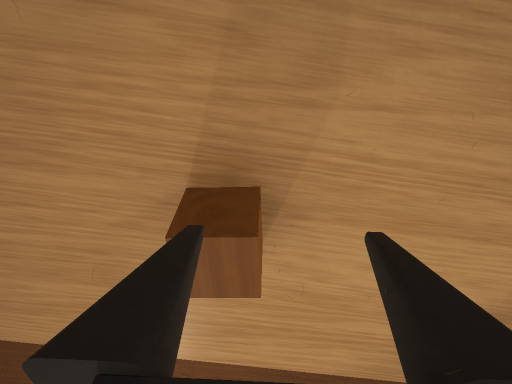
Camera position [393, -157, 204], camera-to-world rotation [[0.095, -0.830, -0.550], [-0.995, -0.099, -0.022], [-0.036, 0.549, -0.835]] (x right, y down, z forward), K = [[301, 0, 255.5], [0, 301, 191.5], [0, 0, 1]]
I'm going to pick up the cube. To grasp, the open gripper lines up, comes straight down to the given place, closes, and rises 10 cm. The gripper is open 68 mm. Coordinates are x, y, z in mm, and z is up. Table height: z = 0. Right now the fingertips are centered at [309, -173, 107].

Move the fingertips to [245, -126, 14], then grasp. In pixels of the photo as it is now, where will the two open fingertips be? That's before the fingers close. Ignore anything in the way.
[166, 208] and [251, 211]

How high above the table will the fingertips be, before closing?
14 mm

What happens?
A finger hits the cube on the way in.
